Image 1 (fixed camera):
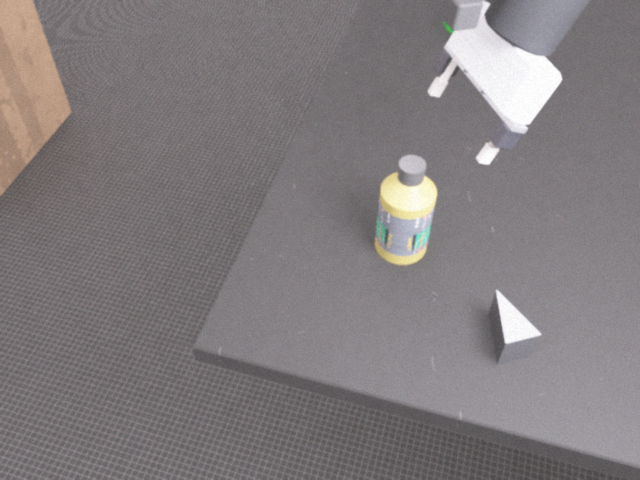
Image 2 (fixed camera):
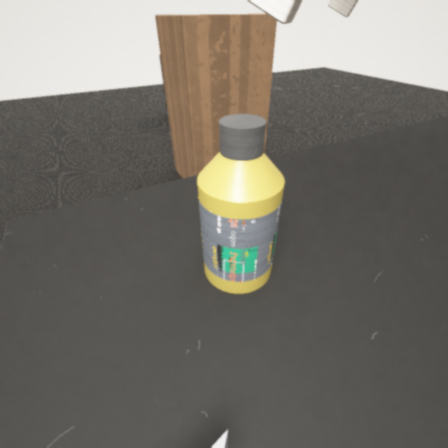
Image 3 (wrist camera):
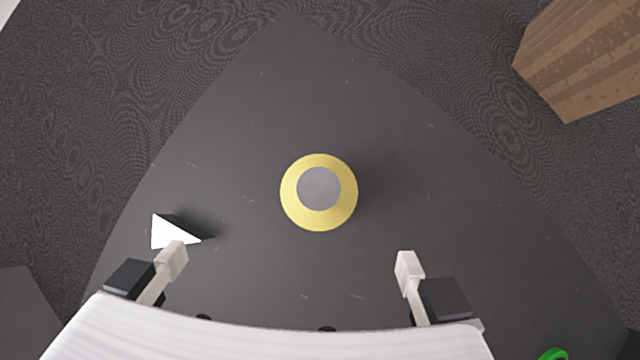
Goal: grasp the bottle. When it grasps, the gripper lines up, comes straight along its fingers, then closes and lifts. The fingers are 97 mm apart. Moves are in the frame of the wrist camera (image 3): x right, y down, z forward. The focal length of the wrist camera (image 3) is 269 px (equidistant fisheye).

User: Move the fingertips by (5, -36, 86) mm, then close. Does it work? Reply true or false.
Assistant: true
